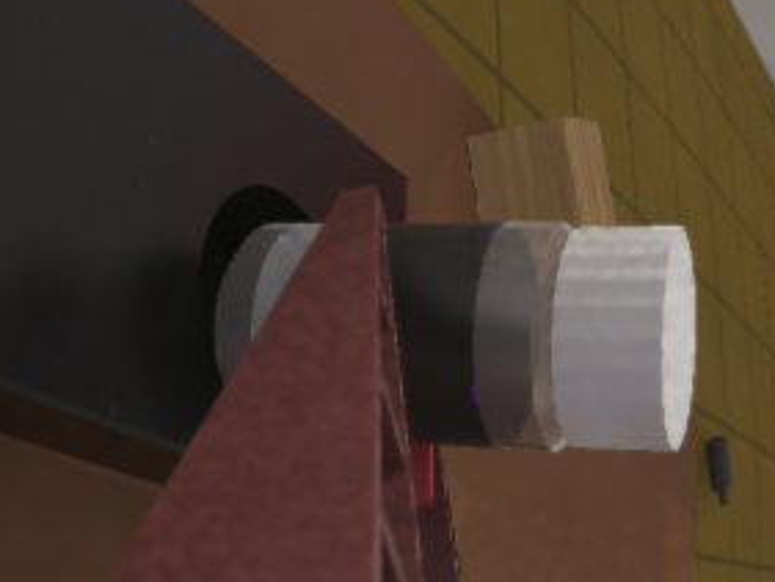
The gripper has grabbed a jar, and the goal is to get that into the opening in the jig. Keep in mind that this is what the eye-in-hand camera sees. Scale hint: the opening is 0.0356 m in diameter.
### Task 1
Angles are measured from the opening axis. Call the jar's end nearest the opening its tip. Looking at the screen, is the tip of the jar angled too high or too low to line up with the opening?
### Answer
Too high
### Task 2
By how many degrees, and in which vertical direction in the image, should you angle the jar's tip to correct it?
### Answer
9.1° down
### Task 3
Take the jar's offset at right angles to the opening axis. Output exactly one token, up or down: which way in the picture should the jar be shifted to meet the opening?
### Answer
up
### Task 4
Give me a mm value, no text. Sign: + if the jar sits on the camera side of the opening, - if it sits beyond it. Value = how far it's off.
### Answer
11.9
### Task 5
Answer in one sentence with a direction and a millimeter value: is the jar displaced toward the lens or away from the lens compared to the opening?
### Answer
It is displaced 11.9 mm toward the lens.
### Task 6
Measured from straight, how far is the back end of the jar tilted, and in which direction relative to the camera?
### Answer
5.4°, away from the camera
